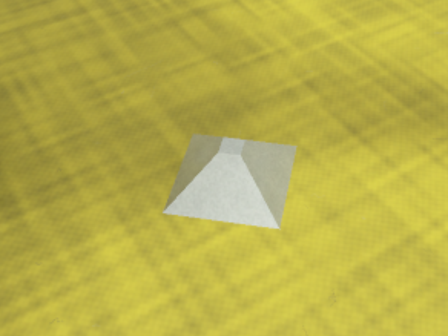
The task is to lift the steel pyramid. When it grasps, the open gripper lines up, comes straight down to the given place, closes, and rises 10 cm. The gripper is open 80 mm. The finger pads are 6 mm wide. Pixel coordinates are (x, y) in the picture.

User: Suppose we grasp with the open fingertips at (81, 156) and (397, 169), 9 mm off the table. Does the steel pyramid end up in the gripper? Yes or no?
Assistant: No
